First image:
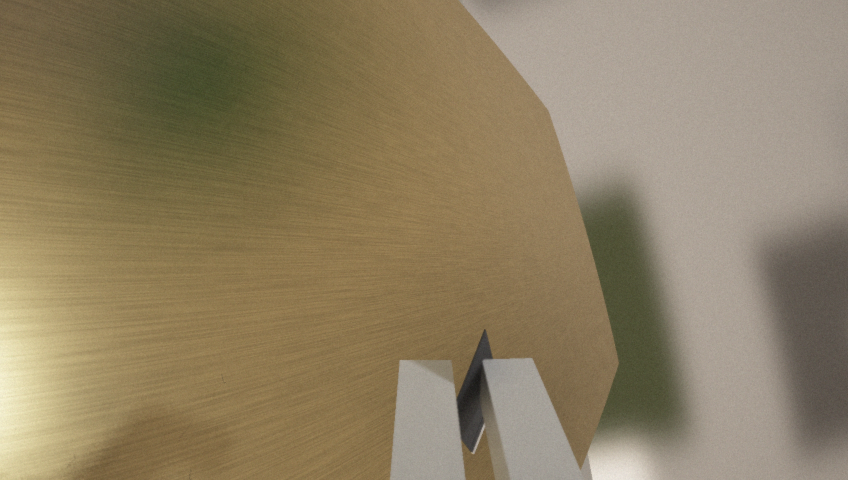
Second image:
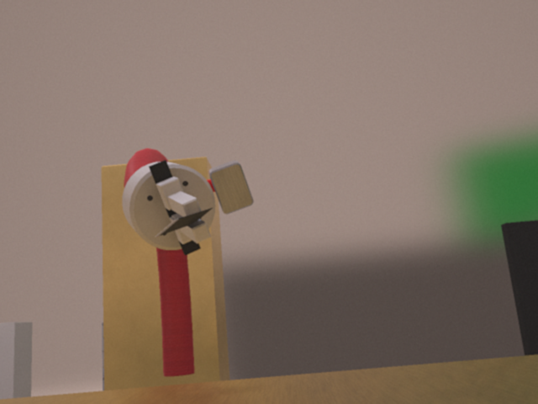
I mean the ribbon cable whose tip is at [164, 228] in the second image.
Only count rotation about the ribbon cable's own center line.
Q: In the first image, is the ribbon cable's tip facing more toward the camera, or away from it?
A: away
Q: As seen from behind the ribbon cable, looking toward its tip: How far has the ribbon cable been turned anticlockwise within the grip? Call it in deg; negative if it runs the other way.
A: -23
